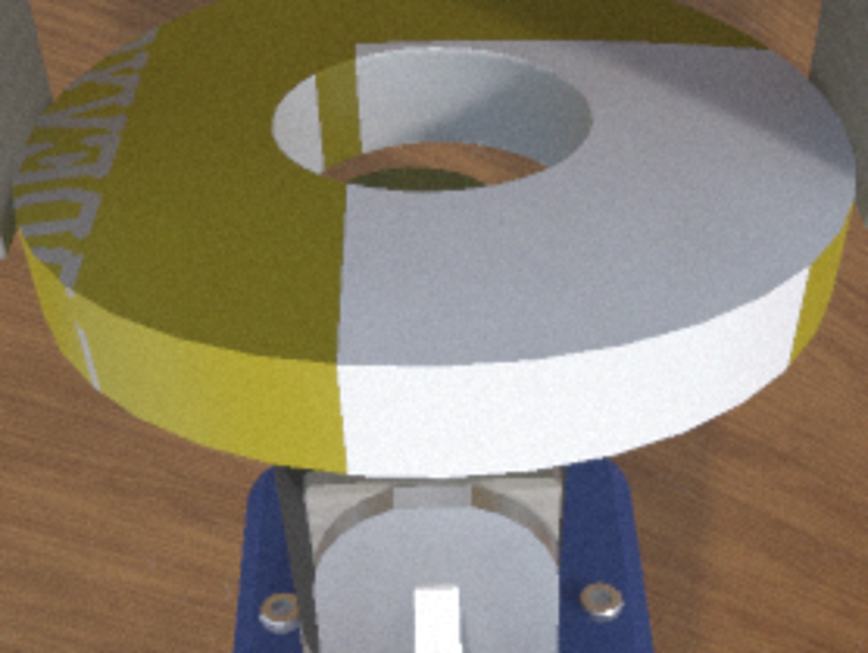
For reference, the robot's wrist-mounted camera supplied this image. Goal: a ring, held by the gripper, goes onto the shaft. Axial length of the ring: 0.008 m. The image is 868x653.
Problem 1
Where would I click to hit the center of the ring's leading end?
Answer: (435, 213)

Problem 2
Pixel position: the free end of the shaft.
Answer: (408, 217)

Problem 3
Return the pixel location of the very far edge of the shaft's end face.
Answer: (406, 167)

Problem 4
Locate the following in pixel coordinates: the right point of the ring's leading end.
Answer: (821, 219)

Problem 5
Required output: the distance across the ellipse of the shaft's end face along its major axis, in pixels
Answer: 205

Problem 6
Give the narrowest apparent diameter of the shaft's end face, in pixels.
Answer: 107

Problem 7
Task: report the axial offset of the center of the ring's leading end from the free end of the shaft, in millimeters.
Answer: 2

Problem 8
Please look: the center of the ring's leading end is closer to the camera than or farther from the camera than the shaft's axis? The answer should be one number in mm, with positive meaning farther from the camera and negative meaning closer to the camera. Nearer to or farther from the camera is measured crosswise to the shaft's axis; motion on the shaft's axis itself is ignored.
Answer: -2

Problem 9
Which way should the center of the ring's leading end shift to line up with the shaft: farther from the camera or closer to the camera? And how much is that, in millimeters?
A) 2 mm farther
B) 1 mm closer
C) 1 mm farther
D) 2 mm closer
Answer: A

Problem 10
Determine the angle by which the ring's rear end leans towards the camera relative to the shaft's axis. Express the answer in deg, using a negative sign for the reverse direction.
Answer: 0
